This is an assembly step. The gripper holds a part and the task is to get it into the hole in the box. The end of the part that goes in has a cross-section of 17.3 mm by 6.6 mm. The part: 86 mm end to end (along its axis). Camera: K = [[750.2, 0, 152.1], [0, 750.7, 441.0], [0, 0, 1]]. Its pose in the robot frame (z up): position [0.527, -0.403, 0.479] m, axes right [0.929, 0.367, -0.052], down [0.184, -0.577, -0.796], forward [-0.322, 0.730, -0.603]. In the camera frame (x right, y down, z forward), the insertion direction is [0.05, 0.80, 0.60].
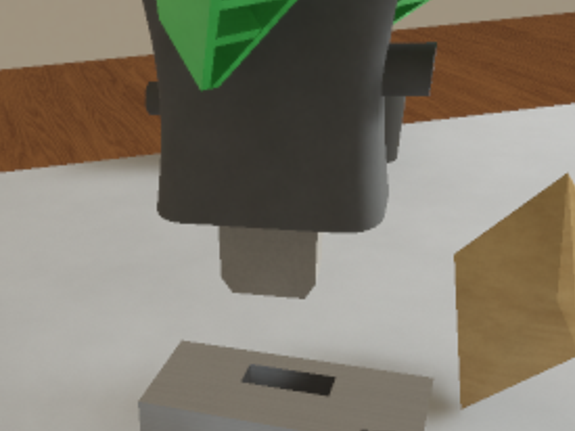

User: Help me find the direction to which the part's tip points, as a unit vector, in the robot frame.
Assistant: [0.00, 0.17, -0.99]
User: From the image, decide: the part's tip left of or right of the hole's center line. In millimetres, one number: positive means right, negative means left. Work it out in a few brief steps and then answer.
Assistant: Tip at (271, 287), hole at (288, 379)
Gap along the axis ≈ 21.2 mm
Pushed straight in, it lands at (266, 382)
Its miss has a component of 21.4 px left
Scale that way ≈ 4.92 px/mm
Offset = 21.4 / 4.92 = 4.3 mm
=> -4.3
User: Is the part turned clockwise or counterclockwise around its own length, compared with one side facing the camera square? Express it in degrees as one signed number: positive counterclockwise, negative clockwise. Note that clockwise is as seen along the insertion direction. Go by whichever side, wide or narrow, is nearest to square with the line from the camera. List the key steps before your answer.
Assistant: Across its tip, its midline runs from (235, 284) to (307, 290)
Square to the camera, that would run from (234, 289) to (307, 286)
So it's rolled about 12° clockwise
=> -12
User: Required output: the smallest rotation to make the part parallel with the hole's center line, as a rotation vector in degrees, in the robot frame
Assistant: [-10, 0, 0]
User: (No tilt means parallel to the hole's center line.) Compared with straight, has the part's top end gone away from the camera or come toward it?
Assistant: Toward
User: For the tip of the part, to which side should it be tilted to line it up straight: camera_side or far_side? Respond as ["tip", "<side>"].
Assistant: ["tip", "camera_side"]
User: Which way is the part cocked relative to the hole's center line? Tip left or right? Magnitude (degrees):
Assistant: Right, 2°
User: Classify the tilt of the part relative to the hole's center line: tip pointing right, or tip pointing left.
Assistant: Right
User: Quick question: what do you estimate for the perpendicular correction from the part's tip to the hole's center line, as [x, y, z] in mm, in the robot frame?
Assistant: [3.9, 2.5, 0.0]
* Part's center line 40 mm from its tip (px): (270, 65)
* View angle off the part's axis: 55°
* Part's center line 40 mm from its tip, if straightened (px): (282, 52)
